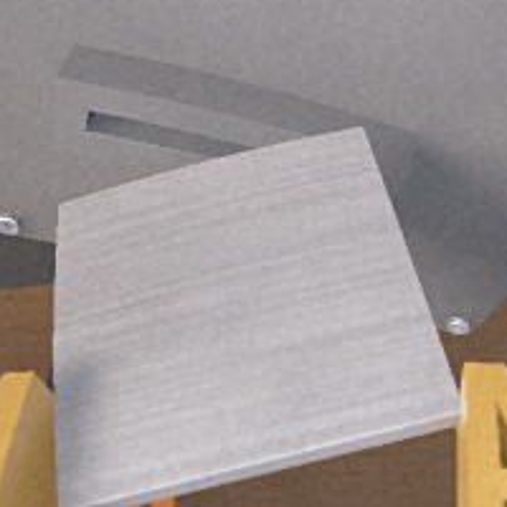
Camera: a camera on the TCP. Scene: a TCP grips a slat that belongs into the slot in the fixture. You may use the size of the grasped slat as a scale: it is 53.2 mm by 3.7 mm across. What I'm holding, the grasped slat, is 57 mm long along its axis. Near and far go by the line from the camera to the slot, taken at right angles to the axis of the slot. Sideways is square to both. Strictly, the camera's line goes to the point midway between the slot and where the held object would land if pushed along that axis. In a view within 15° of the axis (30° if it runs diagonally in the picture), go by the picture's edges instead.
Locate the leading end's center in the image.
(209,168)
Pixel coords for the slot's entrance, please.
(226,152)
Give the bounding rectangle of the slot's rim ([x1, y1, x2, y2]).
[86, 111, 367, 197]
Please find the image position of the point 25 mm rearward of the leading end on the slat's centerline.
(224,276)
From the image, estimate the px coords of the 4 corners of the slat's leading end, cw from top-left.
(59,203), (362,125), (363,142), (66,218)
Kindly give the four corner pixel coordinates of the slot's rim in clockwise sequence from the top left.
(88,111), (367,180), (357,197), (86,131)
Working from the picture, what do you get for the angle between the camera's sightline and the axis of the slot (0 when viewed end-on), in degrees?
45
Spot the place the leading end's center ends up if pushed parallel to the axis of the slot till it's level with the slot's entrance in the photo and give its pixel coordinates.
(222,119)
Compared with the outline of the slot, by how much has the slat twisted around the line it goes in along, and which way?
Anticlockwise, 25°.
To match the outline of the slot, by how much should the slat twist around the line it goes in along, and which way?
Clockwise, 25°.
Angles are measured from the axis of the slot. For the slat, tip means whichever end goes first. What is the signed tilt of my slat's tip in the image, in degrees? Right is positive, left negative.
-14°
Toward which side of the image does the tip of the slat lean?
Left
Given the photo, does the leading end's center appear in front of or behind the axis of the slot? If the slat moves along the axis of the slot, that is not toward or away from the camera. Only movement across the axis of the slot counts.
In front
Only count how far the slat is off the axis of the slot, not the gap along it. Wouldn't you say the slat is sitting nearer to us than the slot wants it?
Yes
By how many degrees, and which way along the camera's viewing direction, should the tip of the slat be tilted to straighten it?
8° toward the camera
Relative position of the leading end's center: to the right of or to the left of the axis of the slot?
Left
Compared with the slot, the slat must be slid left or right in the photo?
Right
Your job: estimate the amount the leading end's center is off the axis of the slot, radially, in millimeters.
8
